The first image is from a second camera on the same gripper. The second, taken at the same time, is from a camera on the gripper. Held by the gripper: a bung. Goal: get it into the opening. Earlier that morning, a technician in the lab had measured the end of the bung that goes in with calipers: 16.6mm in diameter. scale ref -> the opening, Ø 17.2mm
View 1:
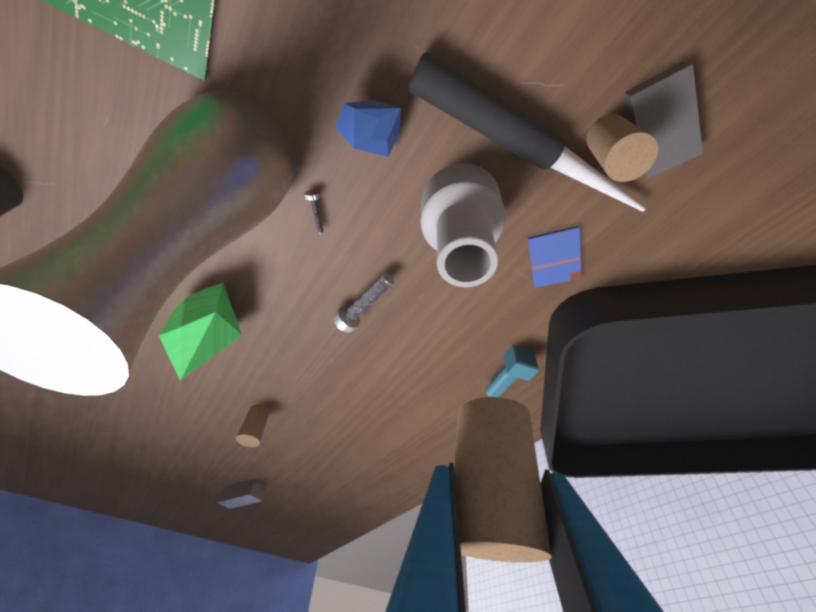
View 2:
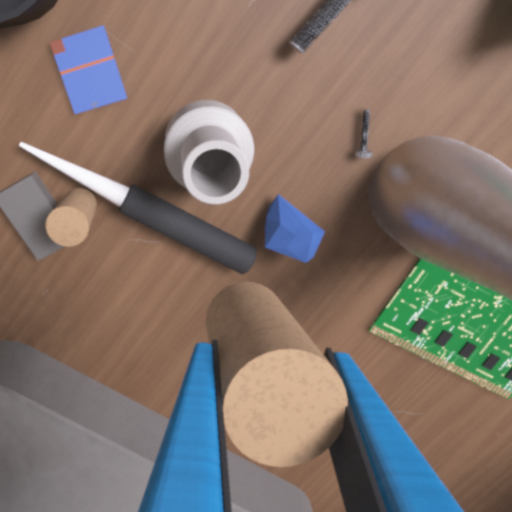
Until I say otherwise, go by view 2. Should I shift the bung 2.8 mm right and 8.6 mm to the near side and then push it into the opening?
No. Swing the bung's rear end 5° left and 7° to the far side, pivoting on its tip. Then make that move, and guide it straight in.
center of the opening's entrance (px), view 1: (467, 264)
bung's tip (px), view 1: (493, 413)
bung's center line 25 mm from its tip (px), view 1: (498, 543)
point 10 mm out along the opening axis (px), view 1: (469, 280)
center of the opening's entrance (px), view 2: (215, 173)
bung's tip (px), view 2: (244, 319)
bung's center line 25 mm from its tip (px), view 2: (282, 402)
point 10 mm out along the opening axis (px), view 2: (218, 182)
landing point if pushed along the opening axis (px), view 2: (214, 198)
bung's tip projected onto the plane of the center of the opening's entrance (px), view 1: (470, 243)
